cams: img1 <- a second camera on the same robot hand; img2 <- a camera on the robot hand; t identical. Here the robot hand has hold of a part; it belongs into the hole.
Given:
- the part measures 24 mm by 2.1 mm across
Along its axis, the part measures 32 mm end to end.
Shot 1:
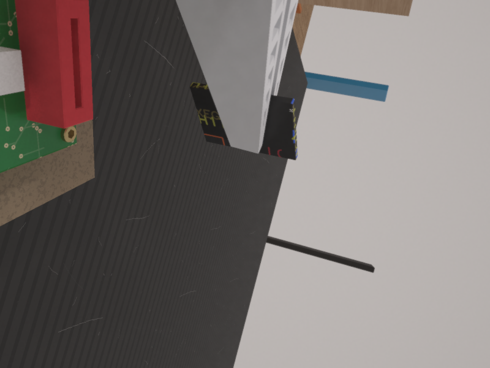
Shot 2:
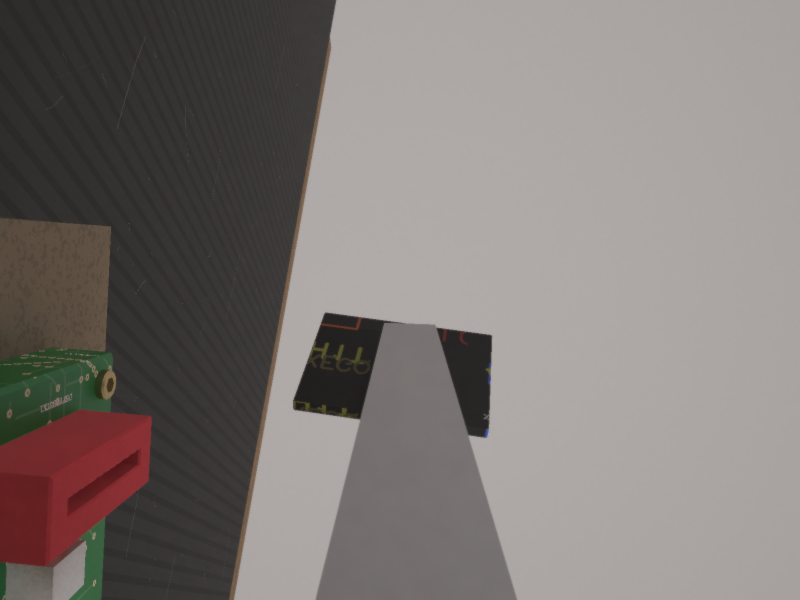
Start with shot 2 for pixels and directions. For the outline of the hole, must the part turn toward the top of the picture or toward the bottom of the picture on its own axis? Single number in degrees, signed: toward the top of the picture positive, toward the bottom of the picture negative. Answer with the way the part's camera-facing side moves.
32

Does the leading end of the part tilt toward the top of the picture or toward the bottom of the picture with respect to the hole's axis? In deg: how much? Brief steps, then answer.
Leading end at (309, 357)
30 mm back along its center line: (478, 381)
If it were straight, that would be at (479, 372)
The difference has a component of 9.2 px toward the bottom of the picture
At about 5.72 px/mm, that's 9.2 / 5.72 = 1.6 mm
Its back end leans asin(1.6 / 30) = 3° that way, so its leading end points toward the top of the picture
Answer: up, 3°

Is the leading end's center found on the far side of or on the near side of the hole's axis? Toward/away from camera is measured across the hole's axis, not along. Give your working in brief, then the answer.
Shot 2: leading end at (309, 357), hole at (108, 480)
Shot 1: leading end at (199, 113), hole at (77, 65)
Let g be the gap along the axis, d the offset away from shot 2's camera, and s the offset downward in shot 2
s ≈ -23.4 mm
In shot 2 it looks 28.8 mm out along the axis: 0.92 g + 0.39 d + 0.04 s = 28.8
In shot 1 it looks 8.0 mm across the axis (down is positive): 1.0 d - 0.04 s = 8.0
Solving: g = 29.3 mm, d = 7.1 mm
Answer: far side
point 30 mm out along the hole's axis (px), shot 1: (171, 82)
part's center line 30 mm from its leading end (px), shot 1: (288, 130)
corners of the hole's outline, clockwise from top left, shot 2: (68, 499), (140, 449), (139, 465), (68, 518)
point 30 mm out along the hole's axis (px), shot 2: (291, 497)
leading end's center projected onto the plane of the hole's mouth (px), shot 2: (147, 343)
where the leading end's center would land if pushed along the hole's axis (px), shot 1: (121, 97)

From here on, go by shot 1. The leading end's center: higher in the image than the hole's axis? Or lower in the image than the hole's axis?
lower

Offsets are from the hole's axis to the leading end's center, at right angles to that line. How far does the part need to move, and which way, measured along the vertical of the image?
7.2 mm toward the top
